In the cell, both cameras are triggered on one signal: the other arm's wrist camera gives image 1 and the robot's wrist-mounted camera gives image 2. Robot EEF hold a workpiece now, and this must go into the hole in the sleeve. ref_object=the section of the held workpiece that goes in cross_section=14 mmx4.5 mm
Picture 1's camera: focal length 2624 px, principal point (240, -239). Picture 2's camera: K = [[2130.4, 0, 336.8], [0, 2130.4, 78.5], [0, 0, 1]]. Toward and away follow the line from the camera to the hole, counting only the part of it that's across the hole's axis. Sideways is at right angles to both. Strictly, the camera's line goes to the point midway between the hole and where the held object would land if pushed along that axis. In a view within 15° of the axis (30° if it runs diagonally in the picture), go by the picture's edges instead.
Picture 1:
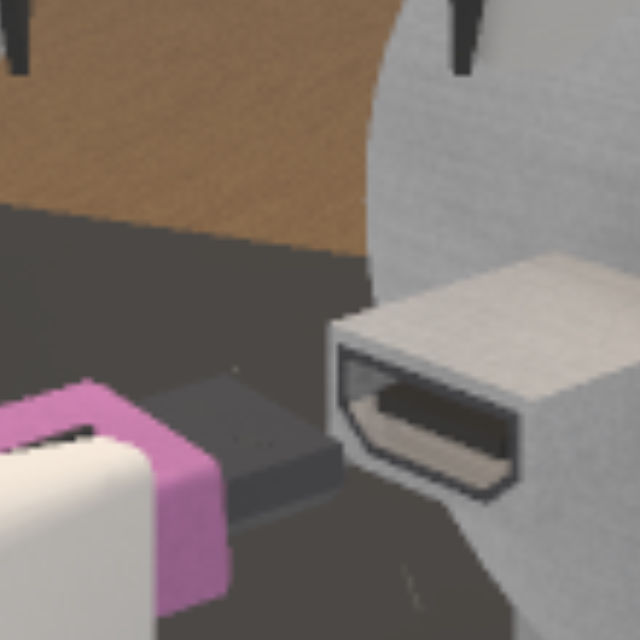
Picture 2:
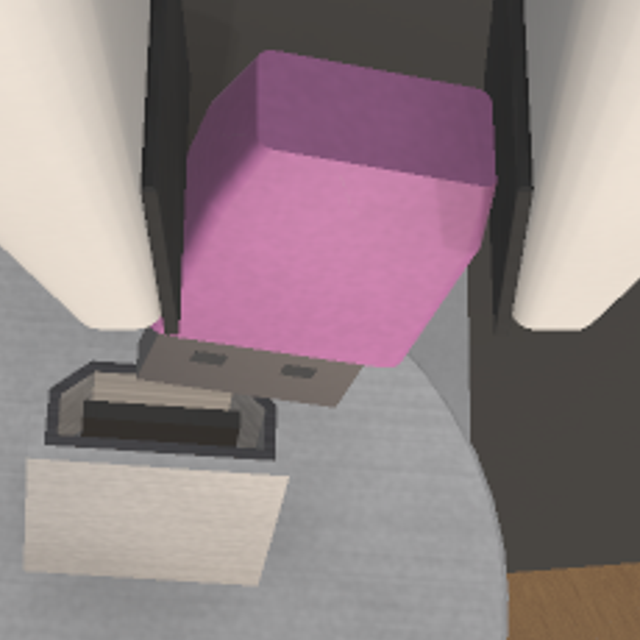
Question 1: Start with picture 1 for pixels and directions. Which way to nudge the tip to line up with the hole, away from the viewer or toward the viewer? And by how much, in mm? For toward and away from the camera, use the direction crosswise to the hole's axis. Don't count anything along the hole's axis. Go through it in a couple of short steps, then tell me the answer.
Picture 1: tip at (288, 440), hole at (426, 428)
Picture 2: tip at (236, 366), hole at (162, 409)
Let g be the gap along the axis, d the offset away from picture 1's camera, and s the offset downward in picture 1
s ≈ -2.1 mm
In picture 1 it looks 8.3 mm out along the axis: 0.76 g + 0.65 d + 0.01 s = 8.3
In picture 2 it looks 4.5 mm across the axis (right is positive): 0.84 d - 0.55 s = 4.5
Solving: g = 7.5 mm, d = 4.0 mm
Final answer: toward, 4.0 mm

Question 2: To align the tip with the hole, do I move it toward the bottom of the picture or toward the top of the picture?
down

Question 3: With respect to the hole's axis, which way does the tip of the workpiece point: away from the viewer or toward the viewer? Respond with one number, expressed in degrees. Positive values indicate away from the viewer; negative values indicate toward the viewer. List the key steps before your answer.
If it were straight, the workpiece would be seen about 52° from end-on
It's seen about 63° from end-on
Its tail end leans 63 - 52 = 11° away from the viewer, so its tip points toward the viewer
Final answer: -11

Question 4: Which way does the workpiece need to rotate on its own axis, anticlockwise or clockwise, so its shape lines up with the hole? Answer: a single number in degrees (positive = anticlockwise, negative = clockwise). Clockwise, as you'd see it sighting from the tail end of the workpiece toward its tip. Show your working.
Across its tip, its midline runs from (285, 405) to (291, 474)
Matched to the hole, that would run from (285, 406) to (290, 473)
So it's rolled about 1° anticlockwise
Final answer: -1

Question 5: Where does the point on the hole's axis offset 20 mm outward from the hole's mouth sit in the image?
(179, 517)

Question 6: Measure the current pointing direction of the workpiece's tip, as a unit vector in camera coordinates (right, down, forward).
[0.86, -0.15, 0.48]

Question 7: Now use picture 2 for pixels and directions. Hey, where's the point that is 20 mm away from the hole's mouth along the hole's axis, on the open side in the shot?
(183, 276)

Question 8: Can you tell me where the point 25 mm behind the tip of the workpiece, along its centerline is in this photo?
(352, 163)

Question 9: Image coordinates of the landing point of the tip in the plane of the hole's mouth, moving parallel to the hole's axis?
(226, 412)

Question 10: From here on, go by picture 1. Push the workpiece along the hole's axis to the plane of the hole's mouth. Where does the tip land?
(376, 409)
